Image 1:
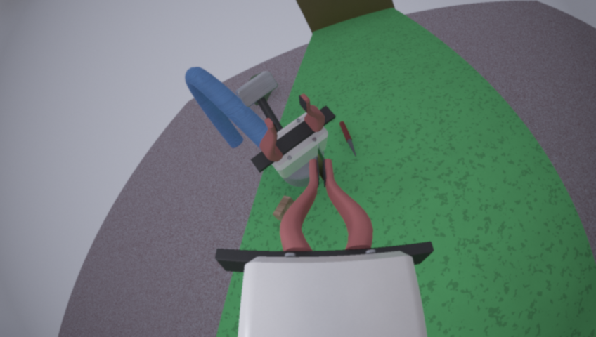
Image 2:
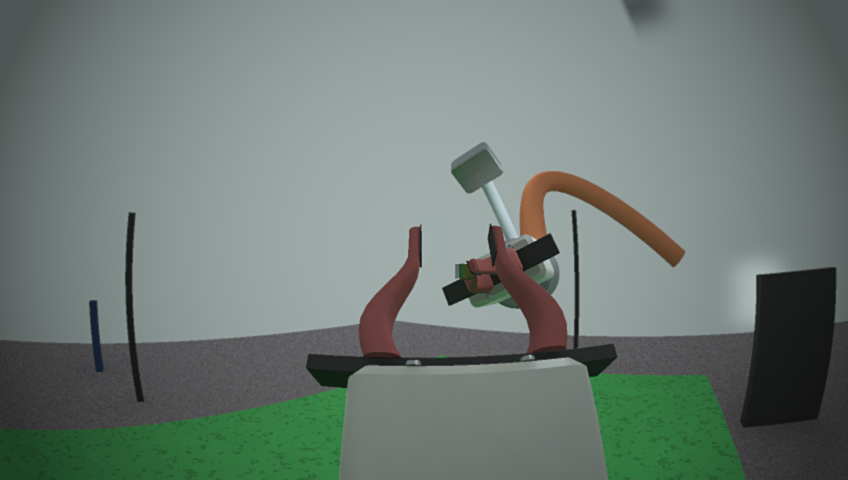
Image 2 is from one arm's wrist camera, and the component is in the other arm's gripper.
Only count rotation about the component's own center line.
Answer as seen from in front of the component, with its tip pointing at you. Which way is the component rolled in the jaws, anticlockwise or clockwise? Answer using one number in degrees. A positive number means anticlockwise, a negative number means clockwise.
-24
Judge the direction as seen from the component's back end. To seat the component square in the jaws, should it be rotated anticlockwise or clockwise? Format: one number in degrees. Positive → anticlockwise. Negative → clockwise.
-24
